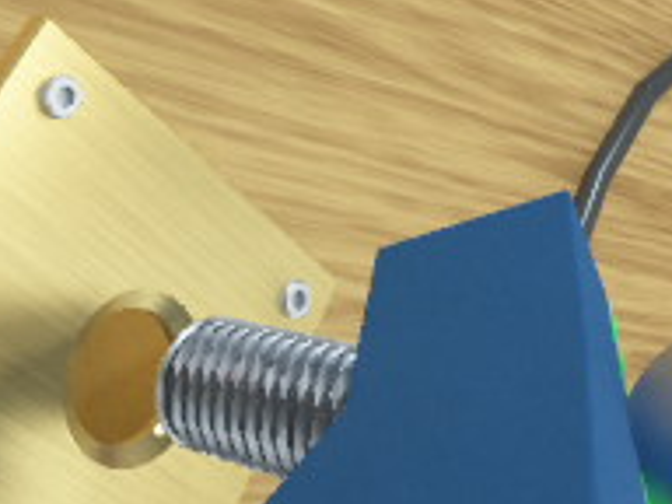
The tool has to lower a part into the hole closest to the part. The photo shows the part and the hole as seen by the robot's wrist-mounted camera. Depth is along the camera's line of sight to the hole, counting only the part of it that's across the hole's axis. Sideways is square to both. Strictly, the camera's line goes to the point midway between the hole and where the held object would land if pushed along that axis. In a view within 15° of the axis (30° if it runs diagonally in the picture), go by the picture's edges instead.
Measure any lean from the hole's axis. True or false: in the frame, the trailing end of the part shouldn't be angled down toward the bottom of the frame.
True

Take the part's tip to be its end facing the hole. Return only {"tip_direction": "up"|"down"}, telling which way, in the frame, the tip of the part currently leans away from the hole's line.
{"tip_direction": "up"}

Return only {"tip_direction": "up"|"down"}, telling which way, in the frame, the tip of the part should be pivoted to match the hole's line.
{"tip_direction": "down"}

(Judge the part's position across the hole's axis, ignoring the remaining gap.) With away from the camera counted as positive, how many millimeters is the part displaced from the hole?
1.0 mm

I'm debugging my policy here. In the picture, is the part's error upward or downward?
Upward

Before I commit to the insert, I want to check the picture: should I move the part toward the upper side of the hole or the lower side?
Move it toward the lower side in the picture.
